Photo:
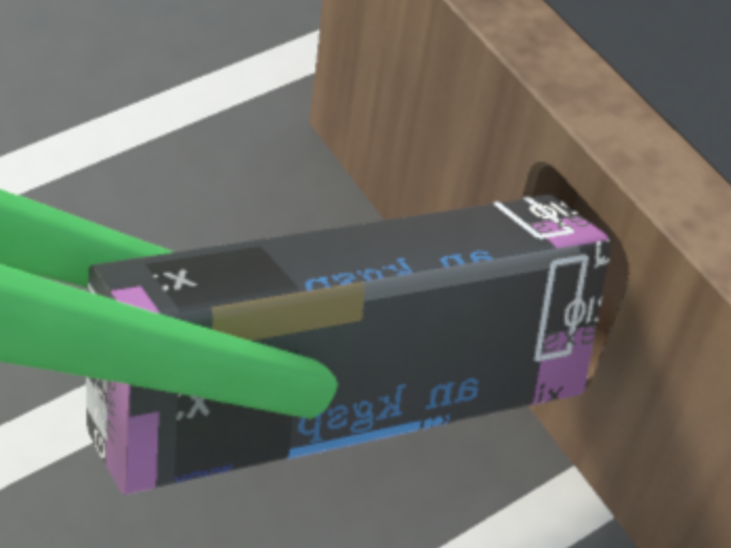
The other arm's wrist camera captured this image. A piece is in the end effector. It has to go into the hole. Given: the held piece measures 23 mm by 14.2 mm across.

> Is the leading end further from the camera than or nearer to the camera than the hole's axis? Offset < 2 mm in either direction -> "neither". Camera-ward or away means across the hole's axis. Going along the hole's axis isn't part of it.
nearer
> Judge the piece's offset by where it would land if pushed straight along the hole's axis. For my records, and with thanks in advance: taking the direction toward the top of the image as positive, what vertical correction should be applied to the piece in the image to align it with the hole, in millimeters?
+2 mm
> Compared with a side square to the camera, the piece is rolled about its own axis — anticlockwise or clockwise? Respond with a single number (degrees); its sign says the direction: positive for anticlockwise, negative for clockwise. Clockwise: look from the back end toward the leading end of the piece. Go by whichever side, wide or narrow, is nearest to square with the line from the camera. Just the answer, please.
-35
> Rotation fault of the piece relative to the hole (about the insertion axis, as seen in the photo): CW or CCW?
CCW
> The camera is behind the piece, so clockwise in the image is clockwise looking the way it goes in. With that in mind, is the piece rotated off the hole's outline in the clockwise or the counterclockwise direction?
It's rotated off in the counterclockwise direction.
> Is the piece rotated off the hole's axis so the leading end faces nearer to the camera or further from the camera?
further
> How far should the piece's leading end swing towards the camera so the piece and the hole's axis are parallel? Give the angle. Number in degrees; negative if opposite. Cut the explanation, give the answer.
4
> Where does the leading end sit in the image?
[564, 294]
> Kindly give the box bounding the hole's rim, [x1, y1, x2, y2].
[500, 155, 631, 394]
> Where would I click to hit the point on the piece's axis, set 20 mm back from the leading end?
[429, 319]
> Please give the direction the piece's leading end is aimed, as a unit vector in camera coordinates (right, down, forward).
[0.91, -0.12, 0.39]
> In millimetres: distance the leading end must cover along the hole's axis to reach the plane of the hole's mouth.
2 mm
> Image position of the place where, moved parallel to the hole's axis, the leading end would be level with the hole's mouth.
[579, 288]
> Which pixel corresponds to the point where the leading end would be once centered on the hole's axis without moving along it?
[545, 283]
